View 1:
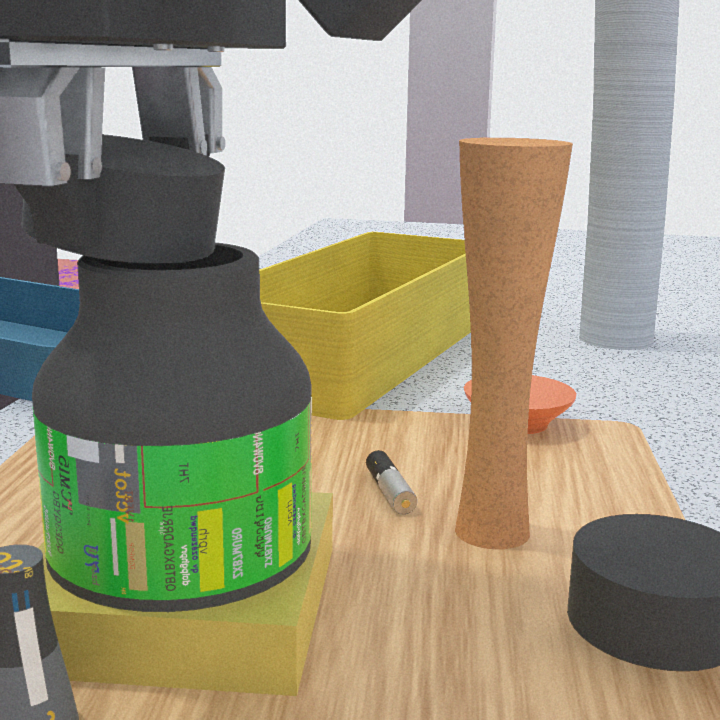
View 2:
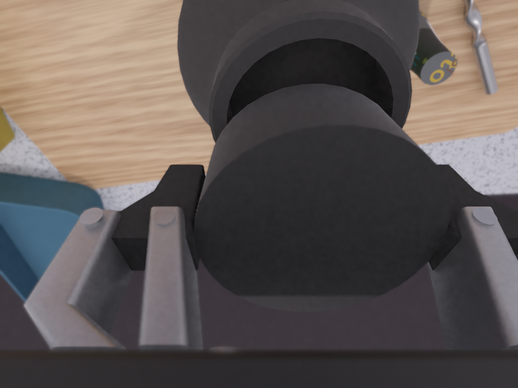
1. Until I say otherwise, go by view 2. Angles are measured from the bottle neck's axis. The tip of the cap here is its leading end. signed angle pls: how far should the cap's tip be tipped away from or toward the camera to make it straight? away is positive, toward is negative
-10°
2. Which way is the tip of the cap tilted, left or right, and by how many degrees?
Left, 3 degrees
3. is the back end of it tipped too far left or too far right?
right
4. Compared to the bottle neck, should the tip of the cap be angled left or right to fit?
Right.
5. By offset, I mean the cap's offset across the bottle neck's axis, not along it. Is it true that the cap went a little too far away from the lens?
Yes
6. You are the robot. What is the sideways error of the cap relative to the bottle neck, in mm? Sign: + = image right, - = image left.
-3.8 mm
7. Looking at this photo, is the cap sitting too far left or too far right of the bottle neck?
It's sitting too far left.
